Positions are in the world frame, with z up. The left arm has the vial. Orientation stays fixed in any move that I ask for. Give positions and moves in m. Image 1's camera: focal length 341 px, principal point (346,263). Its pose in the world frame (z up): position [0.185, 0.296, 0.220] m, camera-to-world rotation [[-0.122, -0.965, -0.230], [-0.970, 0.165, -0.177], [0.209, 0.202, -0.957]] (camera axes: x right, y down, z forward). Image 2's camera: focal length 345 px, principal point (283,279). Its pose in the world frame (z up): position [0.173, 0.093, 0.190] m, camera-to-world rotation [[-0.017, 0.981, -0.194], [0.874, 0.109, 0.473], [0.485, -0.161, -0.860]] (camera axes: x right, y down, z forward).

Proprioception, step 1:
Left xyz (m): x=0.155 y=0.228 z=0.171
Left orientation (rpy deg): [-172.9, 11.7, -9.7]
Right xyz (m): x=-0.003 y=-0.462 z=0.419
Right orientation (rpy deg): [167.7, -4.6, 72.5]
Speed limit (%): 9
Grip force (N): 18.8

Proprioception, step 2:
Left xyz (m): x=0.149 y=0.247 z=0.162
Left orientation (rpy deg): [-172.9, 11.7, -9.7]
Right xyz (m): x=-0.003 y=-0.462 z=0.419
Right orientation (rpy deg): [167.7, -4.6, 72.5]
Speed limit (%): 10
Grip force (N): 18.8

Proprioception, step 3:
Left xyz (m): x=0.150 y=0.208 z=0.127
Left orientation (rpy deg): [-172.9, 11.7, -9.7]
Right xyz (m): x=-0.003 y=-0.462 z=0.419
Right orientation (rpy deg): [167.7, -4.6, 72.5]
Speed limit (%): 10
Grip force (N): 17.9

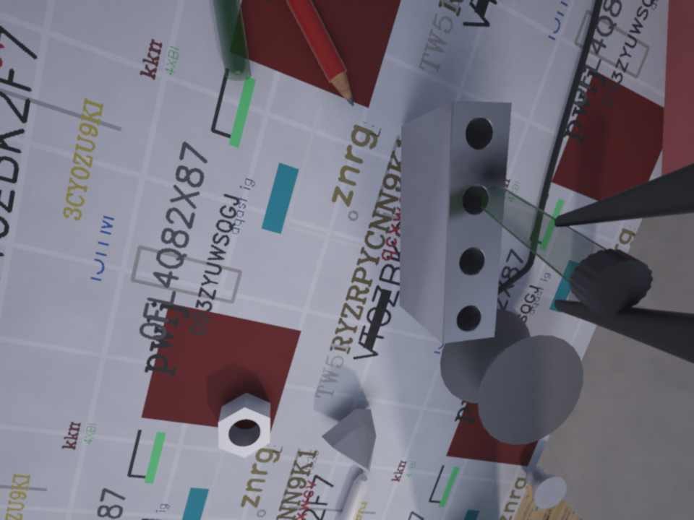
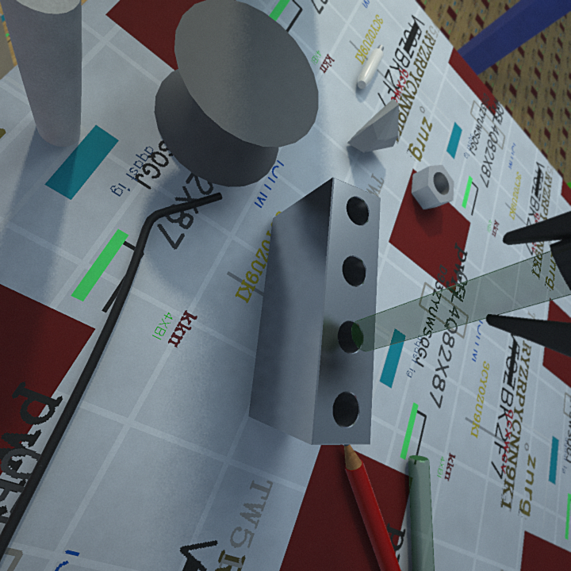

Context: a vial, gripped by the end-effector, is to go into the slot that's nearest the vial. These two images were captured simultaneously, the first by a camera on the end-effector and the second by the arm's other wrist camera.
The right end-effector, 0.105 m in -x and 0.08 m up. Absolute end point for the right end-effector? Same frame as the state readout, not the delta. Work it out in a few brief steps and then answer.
Now at x=-0.003 y=-0.462 z=0.419
Move by x=-0.105 y=0.000 z=0.080
x: -0.003 - 0.105 = -0.108
y: -0.462 + 0.000 = -0.462
z: 0.419 + 0.080 = 0.499
Answer: x=-0.108 y=-0.462 z=0.499

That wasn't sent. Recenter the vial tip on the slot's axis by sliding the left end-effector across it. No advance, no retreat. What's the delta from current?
x=0.000 y=0.003 z=0.000

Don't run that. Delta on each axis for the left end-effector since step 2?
x=0.001 y=-0.039 z=-0.035
